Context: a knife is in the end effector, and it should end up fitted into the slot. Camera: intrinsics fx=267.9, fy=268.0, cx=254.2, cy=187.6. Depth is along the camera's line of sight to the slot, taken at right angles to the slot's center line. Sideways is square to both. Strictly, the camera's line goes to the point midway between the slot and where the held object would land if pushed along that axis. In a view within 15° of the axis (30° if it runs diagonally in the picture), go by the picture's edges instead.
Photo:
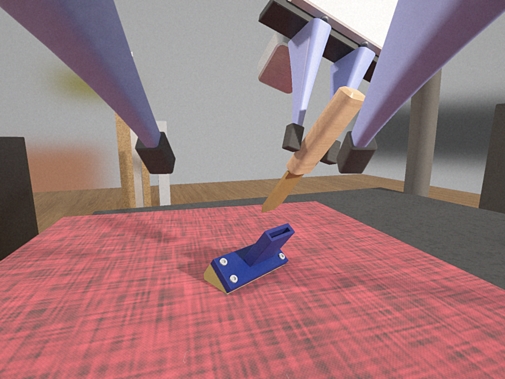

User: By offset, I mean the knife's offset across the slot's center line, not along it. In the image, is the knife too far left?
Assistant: Yes
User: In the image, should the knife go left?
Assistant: No
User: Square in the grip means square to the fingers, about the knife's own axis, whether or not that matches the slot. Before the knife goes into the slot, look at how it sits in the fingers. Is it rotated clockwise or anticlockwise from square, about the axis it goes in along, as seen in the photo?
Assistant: It's rotated anticlockwise from square.
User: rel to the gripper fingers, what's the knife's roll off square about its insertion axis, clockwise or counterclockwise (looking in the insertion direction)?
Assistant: counterclockwise
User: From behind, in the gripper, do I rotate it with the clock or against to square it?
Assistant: with
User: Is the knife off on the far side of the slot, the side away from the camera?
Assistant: Yes
